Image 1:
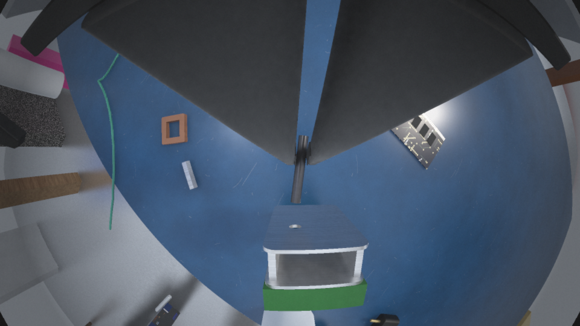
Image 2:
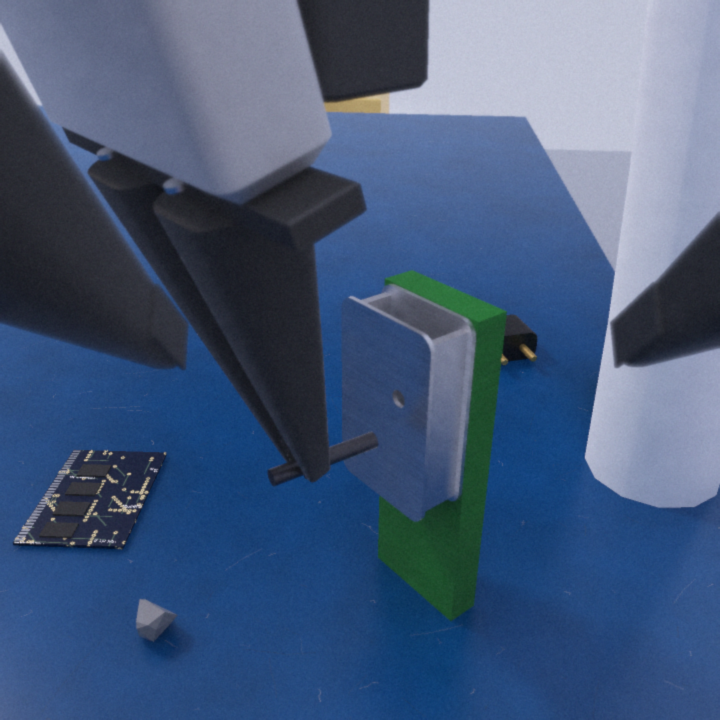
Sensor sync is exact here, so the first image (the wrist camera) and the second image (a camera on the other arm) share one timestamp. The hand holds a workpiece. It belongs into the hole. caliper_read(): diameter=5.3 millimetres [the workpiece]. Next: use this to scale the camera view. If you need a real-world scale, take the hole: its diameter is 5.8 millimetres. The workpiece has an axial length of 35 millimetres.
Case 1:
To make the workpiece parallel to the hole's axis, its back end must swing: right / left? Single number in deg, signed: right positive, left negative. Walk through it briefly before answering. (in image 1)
Tip at (295, 202)
30 mm back along its center line: (302, 146)
If it were straight, that would be at (295, 145)
The difference has a component of 7.2 px right
At about 1.91 px/mm, that's 7.2 / 1.91 = 3.8 mm
Its back end leans asin(3.8 / 30) = 7° that way, so its tip points left
Answer: -7

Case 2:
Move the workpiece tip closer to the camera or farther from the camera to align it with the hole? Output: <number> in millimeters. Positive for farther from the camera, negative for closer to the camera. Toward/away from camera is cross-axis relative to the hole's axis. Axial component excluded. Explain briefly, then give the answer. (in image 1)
Image 1: tip at (295, 202), hole at (295, 226)
Image 2: tip at (373, 439), hole at (398, 398)
Let g be the gap along the axis, d the offset away from image 1's camera, and s the offset to the right in image 1
s ≈ 0.1 mm
In image 1 it looks 13.0 mm out along the axis: 0.94 g + 0.35 d = 13.0
In image 2 it looks 8.8 mm across the axis (down is positive): 0.76 d - 0.66 s = 8.8
Solving: g = 9.5 mm, d = 11.7 mm
Answer: -11.7

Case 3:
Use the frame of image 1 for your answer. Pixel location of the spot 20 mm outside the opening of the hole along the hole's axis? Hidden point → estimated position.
(295, 186)

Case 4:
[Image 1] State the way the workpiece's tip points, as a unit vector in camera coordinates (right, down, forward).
[-0.12, 0.99, 0.01]

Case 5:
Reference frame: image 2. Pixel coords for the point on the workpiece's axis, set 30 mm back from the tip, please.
(287, 471)

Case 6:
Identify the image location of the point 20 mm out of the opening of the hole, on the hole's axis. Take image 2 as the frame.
(348, 420)

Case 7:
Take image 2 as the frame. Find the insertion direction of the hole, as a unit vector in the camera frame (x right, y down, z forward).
[0.78, -0.29, 0.55]

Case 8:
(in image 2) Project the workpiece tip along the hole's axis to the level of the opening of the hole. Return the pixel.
(396, 429)

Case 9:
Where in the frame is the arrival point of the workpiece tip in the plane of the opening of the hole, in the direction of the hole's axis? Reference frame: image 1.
(295, 219)
